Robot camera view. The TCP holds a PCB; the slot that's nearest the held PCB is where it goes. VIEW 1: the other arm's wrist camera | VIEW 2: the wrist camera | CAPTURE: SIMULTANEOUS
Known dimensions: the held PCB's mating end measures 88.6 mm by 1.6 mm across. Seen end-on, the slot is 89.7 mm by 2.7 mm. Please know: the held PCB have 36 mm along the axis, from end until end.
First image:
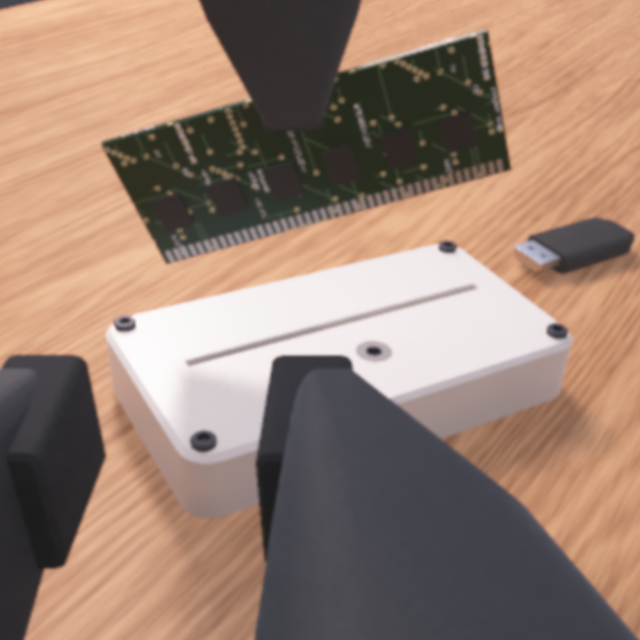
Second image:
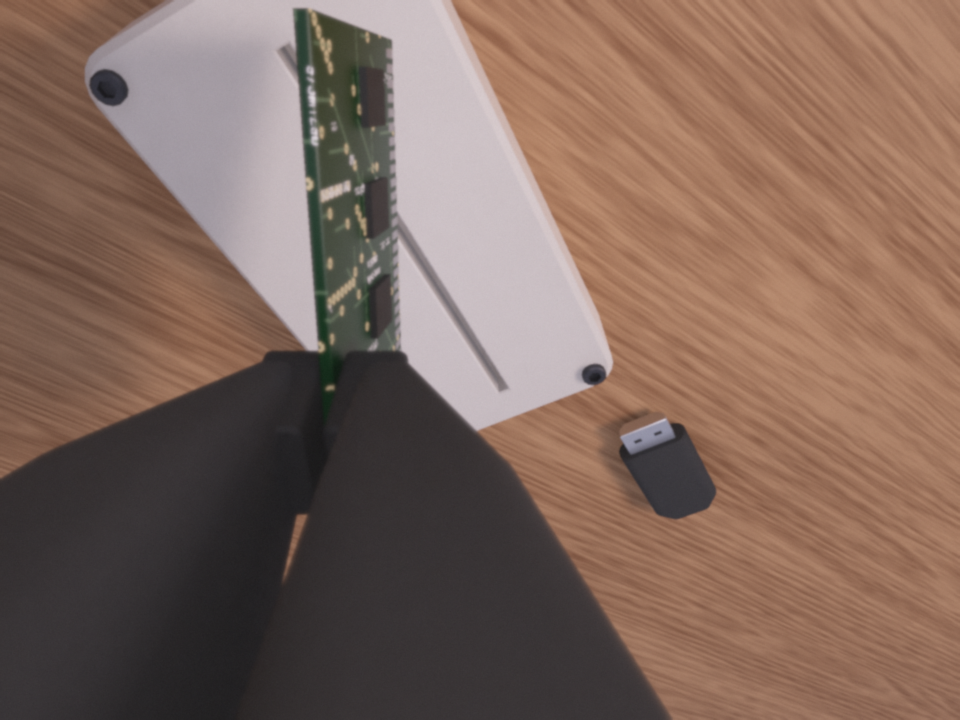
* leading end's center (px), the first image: (334, 217)
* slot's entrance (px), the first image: (343, 321)
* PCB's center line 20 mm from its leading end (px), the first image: (311, 149)
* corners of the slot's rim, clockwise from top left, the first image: (188, 359), (470, 284), (476, 288), (193, 364)
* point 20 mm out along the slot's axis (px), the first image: (348, 255)
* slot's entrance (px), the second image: (413, 251)
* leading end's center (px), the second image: (396, 329)
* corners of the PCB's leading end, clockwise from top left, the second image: (382, 55), (392, 55), (407, 541), (398, 540)
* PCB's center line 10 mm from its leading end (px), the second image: (382, 348)
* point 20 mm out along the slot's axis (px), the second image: (411, 307)
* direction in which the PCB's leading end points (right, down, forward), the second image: [0.11, -0.35, 0.93]
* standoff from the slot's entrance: 31.9 mm
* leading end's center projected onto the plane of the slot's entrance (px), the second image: (402, 234)
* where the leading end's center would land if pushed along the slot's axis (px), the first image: (329, 324)

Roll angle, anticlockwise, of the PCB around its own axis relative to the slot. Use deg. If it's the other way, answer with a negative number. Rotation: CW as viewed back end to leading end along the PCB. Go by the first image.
-26

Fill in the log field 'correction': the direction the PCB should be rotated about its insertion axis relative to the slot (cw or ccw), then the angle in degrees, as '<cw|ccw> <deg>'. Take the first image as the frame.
ccw 26

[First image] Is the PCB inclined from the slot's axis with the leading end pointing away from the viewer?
yes

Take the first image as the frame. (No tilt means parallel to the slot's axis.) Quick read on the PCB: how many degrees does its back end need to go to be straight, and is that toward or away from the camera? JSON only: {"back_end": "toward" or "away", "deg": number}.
{"back_end": "away", "deg": 11}

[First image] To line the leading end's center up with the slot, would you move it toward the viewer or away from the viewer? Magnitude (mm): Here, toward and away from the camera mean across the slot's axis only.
away, 2.3 mm

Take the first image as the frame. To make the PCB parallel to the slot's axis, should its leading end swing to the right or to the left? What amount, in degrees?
left, 18°

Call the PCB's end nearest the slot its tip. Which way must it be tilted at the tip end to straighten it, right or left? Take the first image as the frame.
left

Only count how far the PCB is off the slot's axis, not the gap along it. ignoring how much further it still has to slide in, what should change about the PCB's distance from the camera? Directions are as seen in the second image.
make it farther

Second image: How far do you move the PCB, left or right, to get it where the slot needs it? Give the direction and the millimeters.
2.4 mm right

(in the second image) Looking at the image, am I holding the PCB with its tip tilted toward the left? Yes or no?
No
